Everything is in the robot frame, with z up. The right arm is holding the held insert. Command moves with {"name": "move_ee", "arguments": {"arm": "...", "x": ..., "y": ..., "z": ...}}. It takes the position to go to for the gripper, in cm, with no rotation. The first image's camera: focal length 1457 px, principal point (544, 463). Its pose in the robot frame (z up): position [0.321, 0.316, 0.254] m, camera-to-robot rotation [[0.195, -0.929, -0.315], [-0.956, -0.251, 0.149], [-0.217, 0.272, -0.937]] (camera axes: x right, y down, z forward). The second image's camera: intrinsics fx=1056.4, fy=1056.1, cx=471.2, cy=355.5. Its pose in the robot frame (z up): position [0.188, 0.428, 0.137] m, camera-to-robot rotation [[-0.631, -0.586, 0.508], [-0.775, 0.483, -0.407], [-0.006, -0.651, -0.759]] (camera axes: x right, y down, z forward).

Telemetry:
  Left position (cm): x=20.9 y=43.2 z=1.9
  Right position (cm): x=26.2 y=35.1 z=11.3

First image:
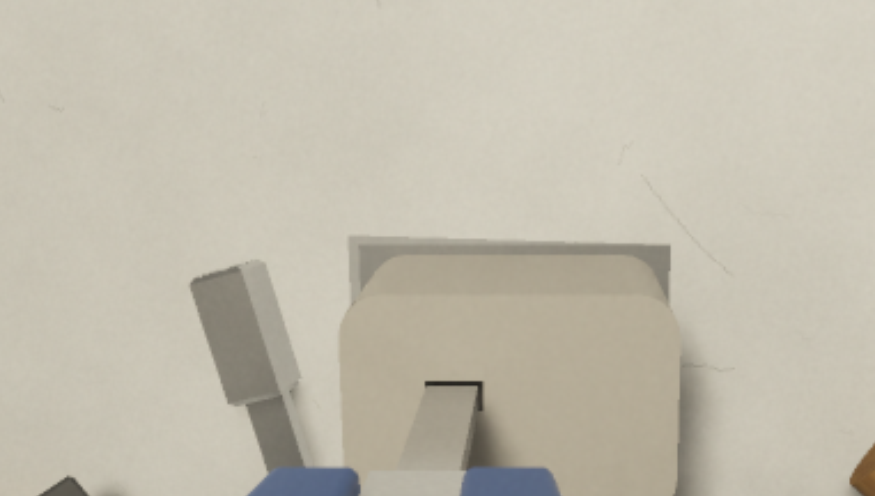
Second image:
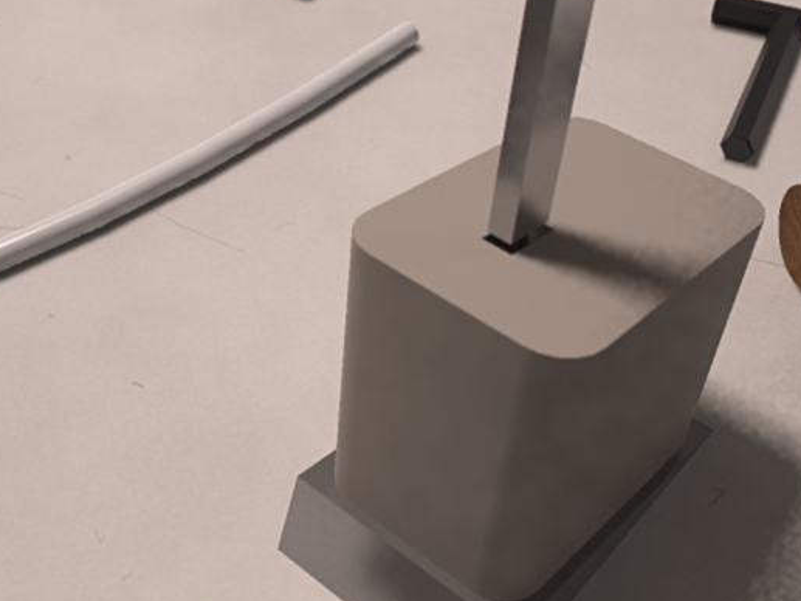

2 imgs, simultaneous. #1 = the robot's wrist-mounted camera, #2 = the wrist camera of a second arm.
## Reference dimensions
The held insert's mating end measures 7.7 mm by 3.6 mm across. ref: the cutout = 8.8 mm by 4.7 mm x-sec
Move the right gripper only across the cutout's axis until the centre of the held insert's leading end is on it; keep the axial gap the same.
{"name": "move_ee", "arguments": {"arm": "right", "x": 26.2, "y": 35.1, "z": 11.3}}
